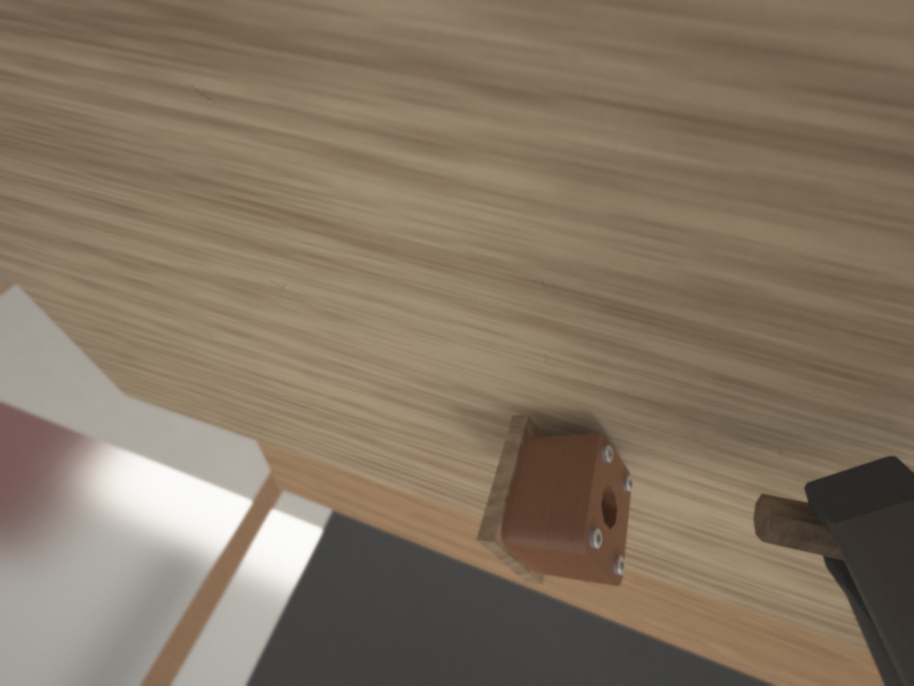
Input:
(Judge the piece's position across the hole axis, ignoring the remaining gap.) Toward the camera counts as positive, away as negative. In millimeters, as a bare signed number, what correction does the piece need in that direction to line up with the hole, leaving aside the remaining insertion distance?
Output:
-9.2
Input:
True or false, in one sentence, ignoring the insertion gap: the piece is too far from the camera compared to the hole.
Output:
False, it is not too far from the camera.
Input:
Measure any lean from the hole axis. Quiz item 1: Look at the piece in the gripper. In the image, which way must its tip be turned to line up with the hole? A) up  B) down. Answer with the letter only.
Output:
B
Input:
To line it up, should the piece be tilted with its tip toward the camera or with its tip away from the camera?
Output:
Tilt it 24° with its tip away from the camera.
